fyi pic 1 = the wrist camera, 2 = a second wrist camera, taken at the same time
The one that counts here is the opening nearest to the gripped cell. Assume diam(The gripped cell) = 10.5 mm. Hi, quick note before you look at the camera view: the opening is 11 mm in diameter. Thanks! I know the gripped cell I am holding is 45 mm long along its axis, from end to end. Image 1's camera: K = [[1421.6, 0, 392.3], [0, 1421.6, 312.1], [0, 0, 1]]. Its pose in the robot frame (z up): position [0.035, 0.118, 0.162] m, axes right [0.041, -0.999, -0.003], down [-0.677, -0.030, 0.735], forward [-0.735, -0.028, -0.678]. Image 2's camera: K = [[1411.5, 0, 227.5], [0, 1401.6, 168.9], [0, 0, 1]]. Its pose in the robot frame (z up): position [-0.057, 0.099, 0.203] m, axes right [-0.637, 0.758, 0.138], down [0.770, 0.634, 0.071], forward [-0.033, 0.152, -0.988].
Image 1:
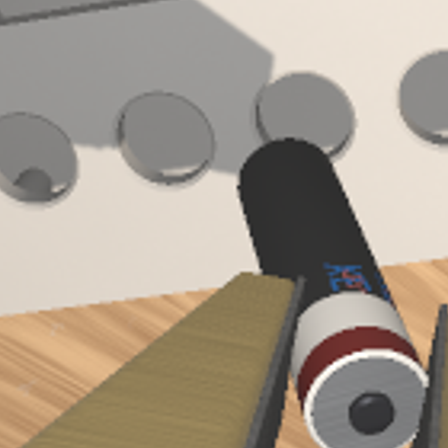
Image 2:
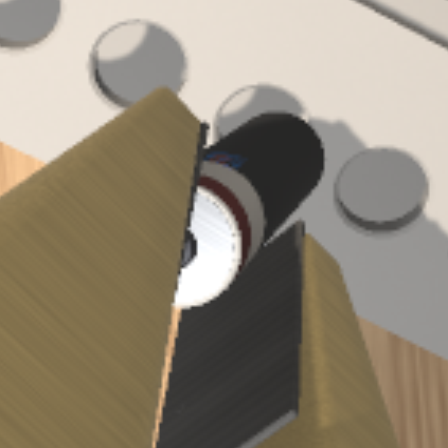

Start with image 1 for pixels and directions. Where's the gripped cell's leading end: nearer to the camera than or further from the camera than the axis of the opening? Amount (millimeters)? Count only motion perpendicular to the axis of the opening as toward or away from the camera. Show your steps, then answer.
Image 1: tip at [286, 182], opening at [302, 121]
Image 2: tip at [278, 157], opening at [263, 132]
Let g be the gap along the axis, d the offset away from image 1's camera, and s the offset to the right in image 1
s ≈ 0.5 mm
In image 1 it looks 6.6 mm out along the axis: 0.36 g + 0.93 d = 6.6
In image 2 it looks 2.9 mm out along the axis: 0.35 g - 0.49 d - 0.8 s = 2.9
Solving: g = 12.6 mm, d = 2.2 mm
Final answer: 2.2 mm further

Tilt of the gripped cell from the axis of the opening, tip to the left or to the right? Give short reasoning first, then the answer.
Tip at [286, 182]
30 mm back along its center line: [337, 322]
If it were straight, that would be at [240, 313]
The difference has a component of 94.6 px to the right
At about 11.43 px/mm, that's 94.6 / 11.43 = 8.3 mm
Its tail end leans asin(8.3 / 30) = 16° that way, so its tip points to the left
Final answer: left
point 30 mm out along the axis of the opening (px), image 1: [264, 231]
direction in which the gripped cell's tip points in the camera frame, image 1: [-0.21, -0.49, 0.85]
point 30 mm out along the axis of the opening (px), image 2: [263, 237]
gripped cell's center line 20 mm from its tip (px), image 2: [239, 191]
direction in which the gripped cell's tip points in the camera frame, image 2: [0.22, -0.17, 0.96]
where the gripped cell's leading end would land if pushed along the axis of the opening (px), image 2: [277, 119]
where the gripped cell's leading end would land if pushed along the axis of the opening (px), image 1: [301, 140]
